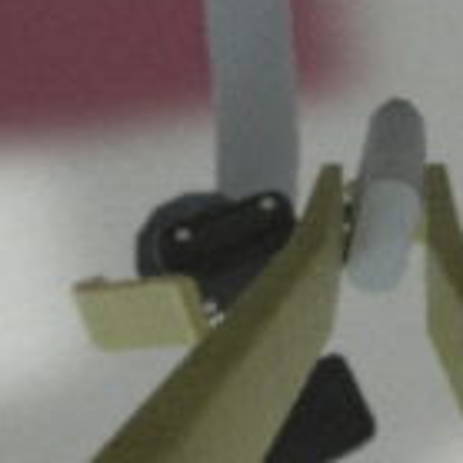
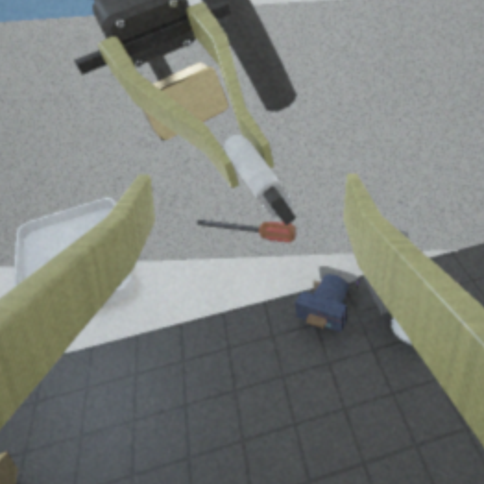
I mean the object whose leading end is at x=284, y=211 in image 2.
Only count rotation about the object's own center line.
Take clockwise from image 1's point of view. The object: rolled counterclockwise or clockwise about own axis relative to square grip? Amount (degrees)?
Clockwise, 13.3°
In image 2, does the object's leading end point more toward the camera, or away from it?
Toward
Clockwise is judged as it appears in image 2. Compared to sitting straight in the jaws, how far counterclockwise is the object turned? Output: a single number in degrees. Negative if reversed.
13.3
